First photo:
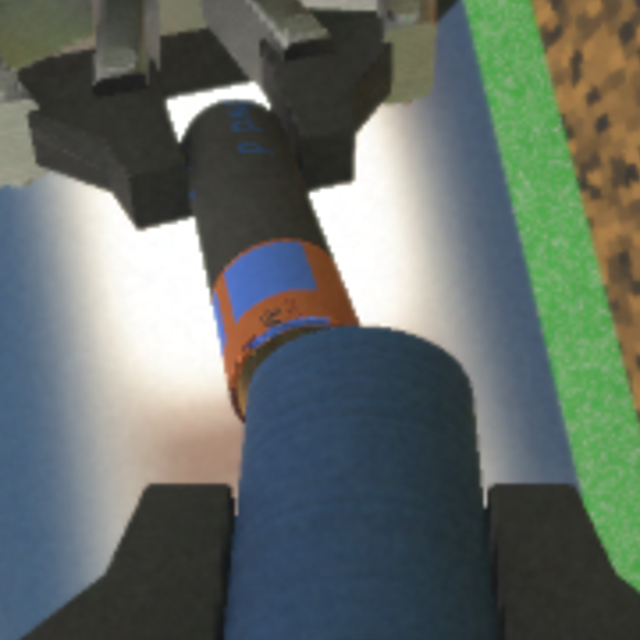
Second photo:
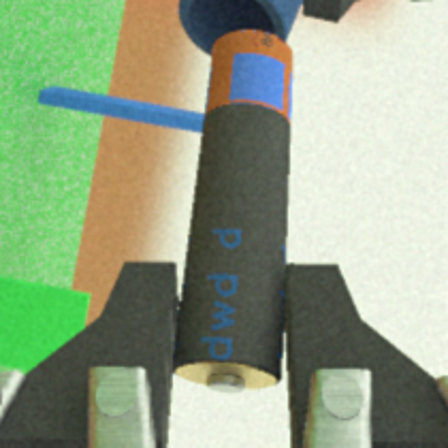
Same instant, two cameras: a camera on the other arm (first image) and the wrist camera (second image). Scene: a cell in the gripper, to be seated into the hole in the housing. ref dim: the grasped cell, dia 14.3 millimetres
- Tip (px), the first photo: [304, 383]
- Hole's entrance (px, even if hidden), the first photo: [360, 399]
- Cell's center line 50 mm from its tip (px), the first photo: [232, 144]
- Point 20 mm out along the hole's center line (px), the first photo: [360, 242]
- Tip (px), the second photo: [252, 53]
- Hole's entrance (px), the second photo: [230, 24]
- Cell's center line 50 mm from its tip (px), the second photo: [226, 377]
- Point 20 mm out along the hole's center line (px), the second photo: [189, 103]
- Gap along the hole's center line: 3.5 mm
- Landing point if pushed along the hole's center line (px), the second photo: [258, 40]
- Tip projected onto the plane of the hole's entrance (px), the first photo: [302, 414]

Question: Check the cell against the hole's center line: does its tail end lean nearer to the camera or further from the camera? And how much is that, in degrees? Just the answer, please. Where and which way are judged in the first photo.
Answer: Further, 13°

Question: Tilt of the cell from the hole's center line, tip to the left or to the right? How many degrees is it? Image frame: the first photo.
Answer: Right, 13°

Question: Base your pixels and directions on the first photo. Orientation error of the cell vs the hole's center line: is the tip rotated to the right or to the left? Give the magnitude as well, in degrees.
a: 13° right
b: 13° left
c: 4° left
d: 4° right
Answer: a
